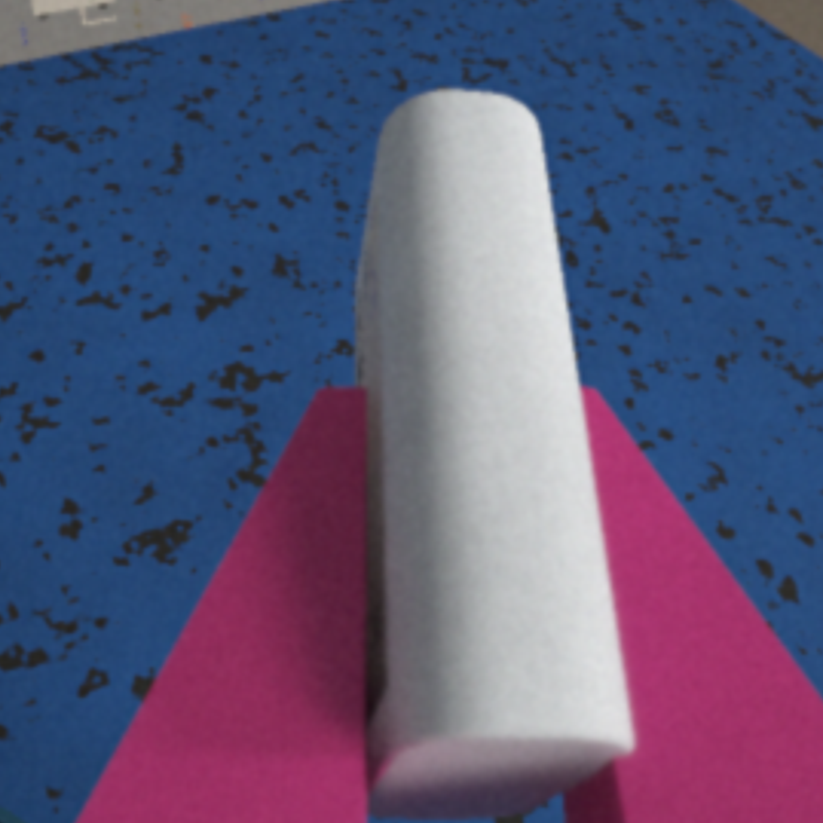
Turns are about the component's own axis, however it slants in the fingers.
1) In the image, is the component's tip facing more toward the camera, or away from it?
away
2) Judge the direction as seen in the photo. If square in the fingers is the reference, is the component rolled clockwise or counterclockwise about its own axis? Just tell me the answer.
clockwise
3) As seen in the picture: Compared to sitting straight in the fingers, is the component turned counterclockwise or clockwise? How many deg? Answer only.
clockwise, 7 degrees
